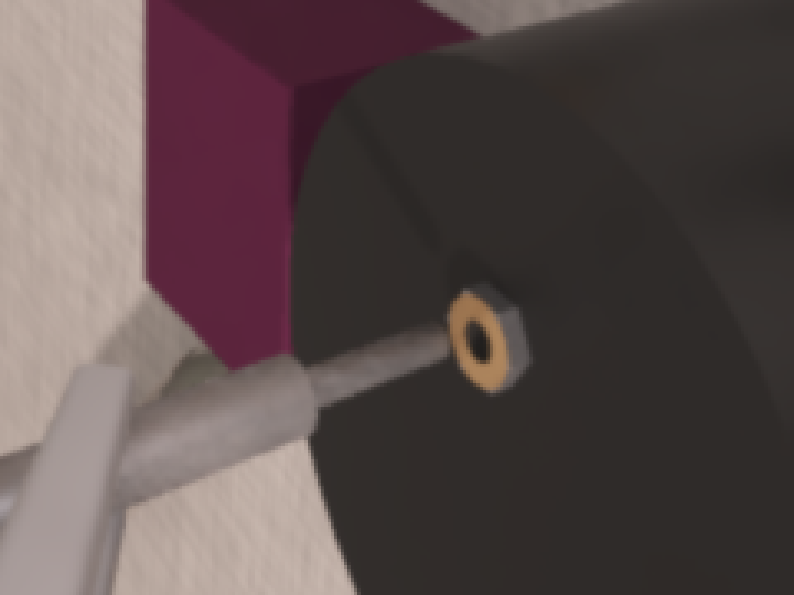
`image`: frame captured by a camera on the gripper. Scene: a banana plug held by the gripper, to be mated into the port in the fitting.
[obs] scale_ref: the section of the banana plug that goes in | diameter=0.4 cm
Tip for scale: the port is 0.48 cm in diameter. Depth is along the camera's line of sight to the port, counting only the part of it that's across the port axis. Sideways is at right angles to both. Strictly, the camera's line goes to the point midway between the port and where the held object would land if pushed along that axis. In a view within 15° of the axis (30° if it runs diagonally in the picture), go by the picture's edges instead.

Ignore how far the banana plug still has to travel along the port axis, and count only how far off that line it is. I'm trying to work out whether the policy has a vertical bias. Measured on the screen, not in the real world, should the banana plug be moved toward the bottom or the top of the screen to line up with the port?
Bottom
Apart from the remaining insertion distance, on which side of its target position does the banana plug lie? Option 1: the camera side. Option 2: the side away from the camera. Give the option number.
2
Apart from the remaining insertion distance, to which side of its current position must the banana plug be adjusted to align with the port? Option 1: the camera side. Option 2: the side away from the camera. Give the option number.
1
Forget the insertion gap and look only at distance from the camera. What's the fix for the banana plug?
Move it toward the camera.
